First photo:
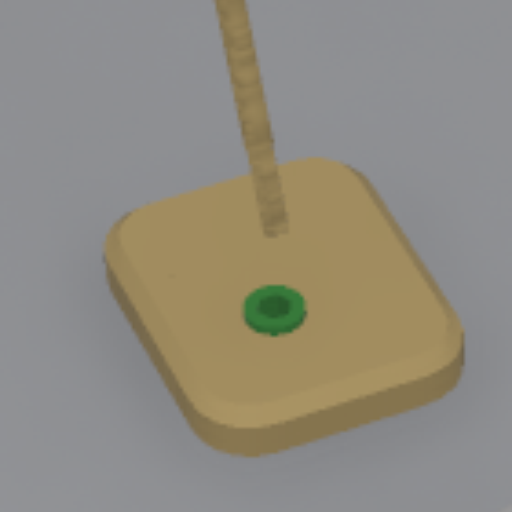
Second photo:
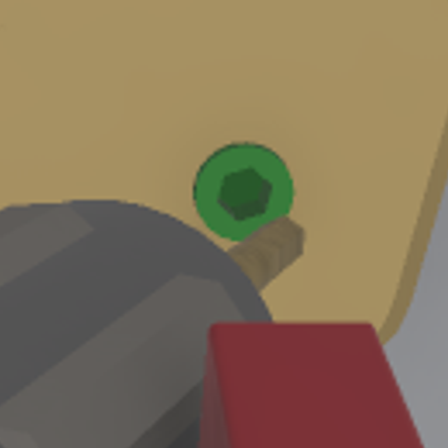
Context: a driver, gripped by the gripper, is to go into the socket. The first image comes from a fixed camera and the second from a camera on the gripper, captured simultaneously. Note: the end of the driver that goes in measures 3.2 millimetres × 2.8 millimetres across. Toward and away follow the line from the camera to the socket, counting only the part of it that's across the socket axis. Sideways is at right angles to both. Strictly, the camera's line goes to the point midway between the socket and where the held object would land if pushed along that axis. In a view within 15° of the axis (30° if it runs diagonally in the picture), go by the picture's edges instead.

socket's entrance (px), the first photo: (274, 306)
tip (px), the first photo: (276, 230)
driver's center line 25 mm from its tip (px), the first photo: (232, 14)
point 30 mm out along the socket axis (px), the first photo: (263, 99)
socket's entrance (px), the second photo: (244, 194)
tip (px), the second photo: (283, 238)
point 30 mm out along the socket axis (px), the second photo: (313, 327)
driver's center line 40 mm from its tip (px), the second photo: (102, 385)
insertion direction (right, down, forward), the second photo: [0.00, -0.29, 0.96]
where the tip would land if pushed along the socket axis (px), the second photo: (258, 192)
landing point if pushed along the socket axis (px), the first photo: (280, 310)
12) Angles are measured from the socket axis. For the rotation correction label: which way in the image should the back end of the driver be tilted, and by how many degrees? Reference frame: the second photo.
Right, 16.3°
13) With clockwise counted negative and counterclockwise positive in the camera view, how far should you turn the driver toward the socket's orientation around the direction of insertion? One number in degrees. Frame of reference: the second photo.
-12.3°
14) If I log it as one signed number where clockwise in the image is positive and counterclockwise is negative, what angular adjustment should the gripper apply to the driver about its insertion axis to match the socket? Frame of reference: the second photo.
12.3°
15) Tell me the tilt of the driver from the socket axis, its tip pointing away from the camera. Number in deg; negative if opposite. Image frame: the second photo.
+14.5
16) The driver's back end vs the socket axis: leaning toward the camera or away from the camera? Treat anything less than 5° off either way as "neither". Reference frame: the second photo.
toward
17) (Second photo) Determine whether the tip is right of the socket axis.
yes
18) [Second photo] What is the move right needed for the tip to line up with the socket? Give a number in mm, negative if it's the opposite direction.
-0.9
